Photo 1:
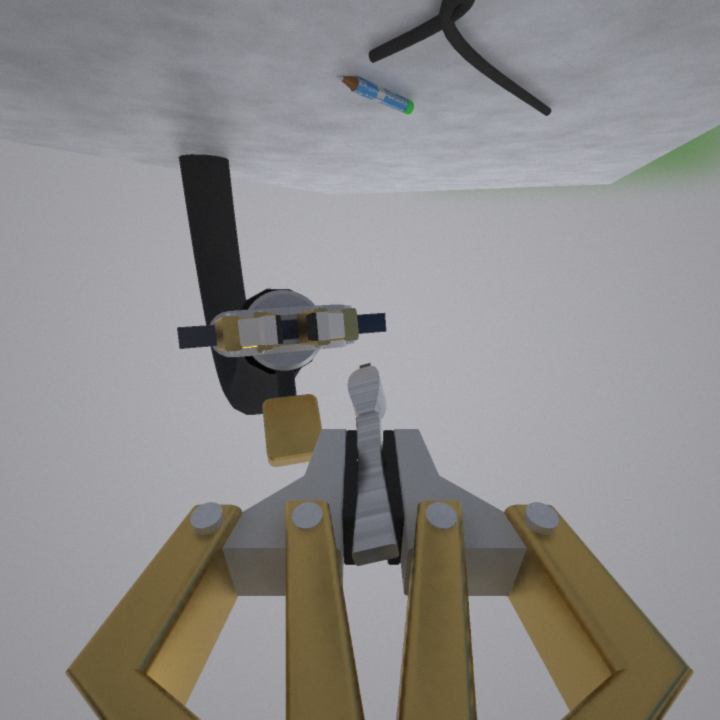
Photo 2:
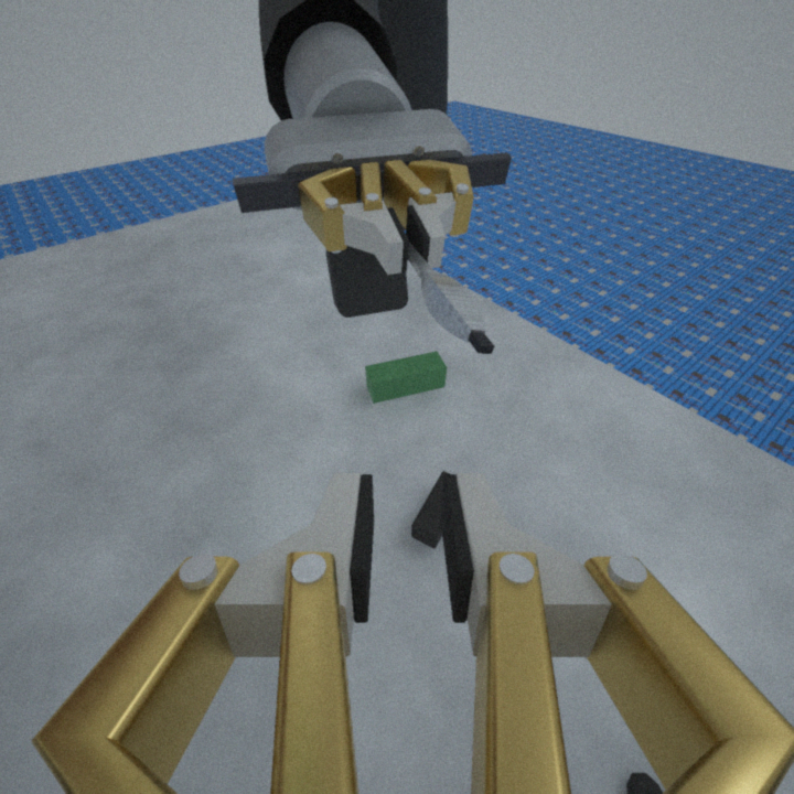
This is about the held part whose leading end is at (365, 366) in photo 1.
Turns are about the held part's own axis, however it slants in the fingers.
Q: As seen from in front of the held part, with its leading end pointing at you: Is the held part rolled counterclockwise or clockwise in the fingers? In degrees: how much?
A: 16° clockwise
